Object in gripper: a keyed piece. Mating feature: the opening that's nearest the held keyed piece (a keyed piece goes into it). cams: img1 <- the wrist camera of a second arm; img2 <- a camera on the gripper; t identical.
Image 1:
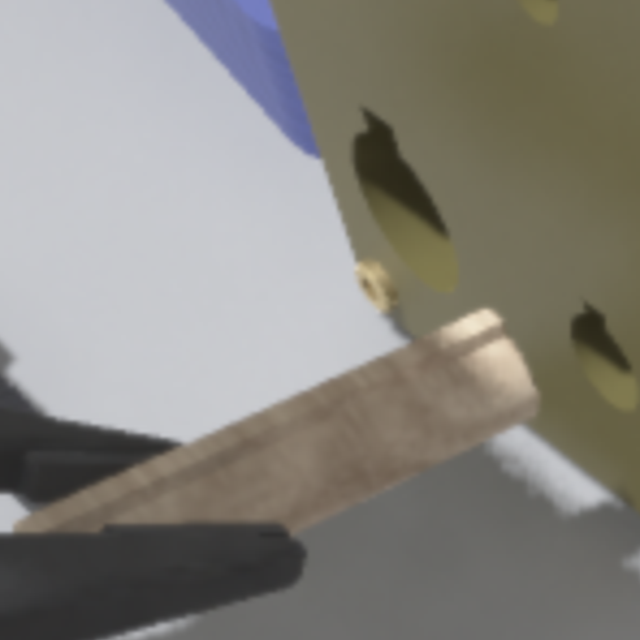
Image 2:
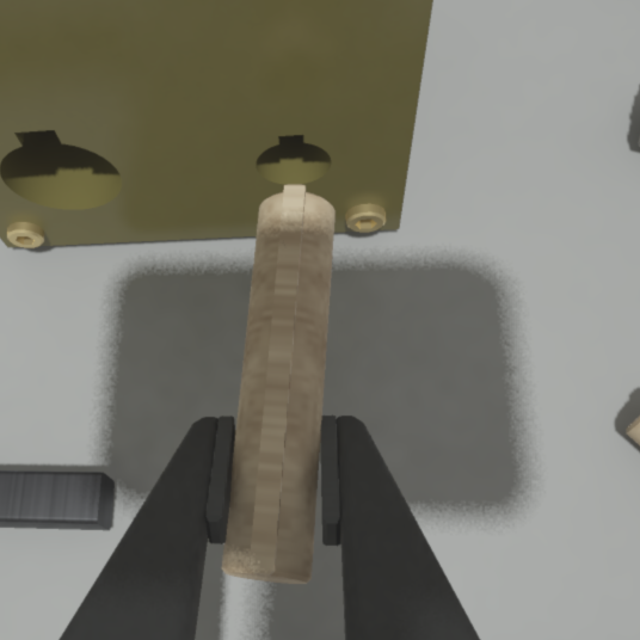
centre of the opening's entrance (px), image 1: (604, 363)
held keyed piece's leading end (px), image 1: (512, 368)
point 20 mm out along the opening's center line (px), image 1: (441, 455)
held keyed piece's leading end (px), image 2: (297, 209)
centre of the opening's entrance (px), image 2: (293, 164)
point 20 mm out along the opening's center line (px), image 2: (294, 293)
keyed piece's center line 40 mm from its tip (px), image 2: (270, 523)
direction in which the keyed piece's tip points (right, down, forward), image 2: [0.12, -0.93, 0.36]
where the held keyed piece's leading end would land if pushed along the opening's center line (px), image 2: (296, 140)
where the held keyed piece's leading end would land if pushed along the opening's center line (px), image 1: (599, 320)
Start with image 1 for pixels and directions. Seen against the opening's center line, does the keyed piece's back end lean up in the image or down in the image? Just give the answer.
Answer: up
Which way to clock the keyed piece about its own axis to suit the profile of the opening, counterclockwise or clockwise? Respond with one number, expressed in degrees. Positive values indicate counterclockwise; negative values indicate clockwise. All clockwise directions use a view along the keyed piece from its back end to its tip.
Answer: 0
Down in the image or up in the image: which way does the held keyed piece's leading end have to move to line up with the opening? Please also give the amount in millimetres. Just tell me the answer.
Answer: down, 3.7 mm
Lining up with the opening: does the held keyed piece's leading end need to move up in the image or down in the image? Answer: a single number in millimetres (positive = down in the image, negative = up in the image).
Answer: 3.7
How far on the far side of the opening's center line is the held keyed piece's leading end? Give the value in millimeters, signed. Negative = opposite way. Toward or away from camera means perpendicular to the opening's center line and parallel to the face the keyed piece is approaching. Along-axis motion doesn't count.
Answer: -4.3
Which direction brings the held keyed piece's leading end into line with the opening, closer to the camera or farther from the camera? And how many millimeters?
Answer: farther, 4.3 mm
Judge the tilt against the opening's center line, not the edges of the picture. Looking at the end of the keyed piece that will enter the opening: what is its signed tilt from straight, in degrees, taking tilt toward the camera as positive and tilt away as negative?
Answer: 4°
